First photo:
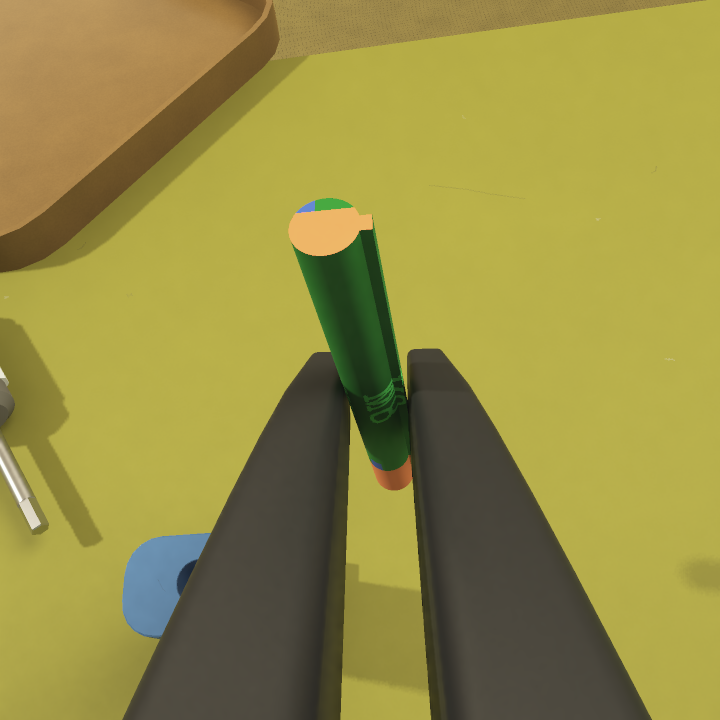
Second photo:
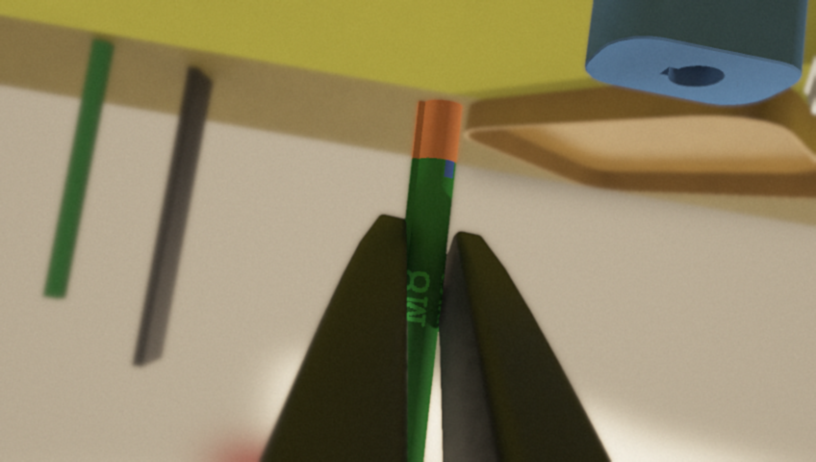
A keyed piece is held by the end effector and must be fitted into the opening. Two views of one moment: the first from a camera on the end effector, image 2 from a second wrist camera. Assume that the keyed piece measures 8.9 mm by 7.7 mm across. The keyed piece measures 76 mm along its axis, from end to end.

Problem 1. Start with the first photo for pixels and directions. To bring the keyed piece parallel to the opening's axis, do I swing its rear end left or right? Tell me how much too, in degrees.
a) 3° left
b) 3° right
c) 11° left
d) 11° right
b

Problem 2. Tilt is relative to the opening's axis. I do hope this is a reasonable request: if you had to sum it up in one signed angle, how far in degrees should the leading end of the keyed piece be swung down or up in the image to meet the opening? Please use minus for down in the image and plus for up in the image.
+4°

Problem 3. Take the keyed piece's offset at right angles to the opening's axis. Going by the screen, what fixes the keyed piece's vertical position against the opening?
Bring it lower

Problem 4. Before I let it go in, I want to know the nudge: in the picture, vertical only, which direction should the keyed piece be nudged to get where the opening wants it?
Down
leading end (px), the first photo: (394, 471)
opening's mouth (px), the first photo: (198, 581)
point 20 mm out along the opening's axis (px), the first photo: (165, 565)
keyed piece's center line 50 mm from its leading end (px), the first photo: (359, 348)
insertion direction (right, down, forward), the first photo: [0.08, 0.42, 0.90]
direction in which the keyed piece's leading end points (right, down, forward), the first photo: [0.14, 0.48, 0.87]
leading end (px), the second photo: (443, 104)
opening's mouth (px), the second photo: (695, 76)
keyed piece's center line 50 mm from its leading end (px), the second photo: (415, 360)
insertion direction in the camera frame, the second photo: [0.16, -0.98, 0.12]
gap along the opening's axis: 7.1 mm
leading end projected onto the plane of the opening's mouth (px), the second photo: (448, 70)
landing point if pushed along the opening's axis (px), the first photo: (395, 481)

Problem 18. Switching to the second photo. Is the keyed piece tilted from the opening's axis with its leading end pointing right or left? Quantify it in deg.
left, 2°

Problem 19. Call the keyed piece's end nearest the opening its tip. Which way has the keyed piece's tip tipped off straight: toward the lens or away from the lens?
Toward the lens, by 5°.

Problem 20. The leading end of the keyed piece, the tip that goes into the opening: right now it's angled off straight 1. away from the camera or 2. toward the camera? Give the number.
2
